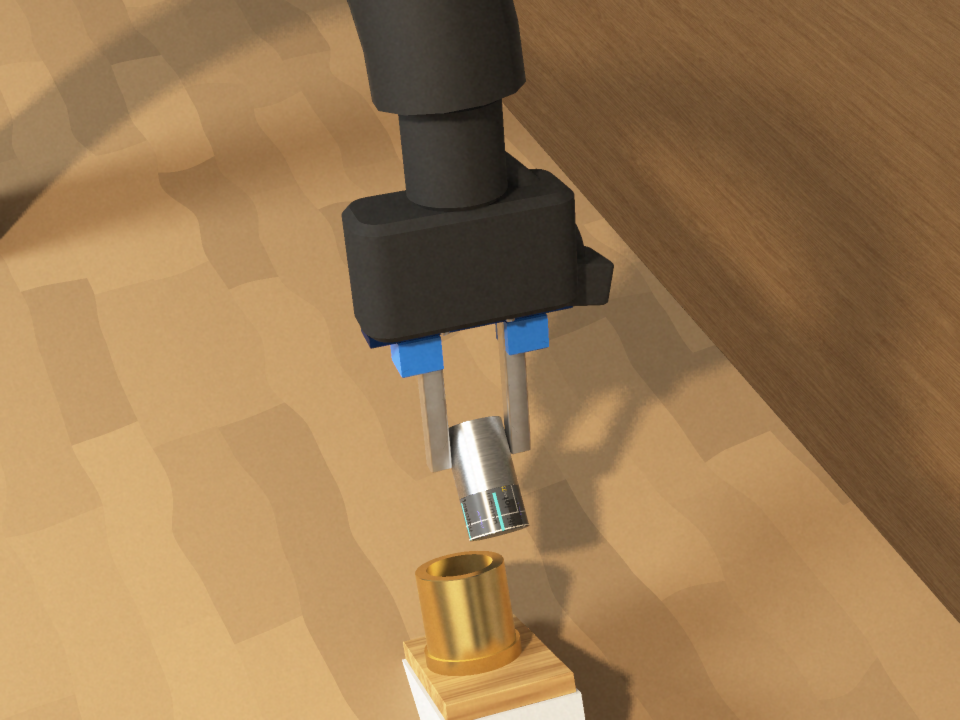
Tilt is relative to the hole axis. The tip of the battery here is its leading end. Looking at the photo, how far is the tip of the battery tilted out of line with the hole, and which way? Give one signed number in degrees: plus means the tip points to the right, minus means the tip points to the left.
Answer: 5°
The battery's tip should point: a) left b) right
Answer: a
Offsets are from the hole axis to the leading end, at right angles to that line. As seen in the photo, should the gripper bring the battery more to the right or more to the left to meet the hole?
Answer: It should bring it more to the left.
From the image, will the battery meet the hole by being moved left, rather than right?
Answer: Yes
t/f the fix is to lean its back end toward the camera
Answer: true
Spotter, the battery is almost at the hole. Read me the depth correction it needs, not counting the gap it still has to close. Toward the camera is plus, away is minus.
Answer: +6.0 mm
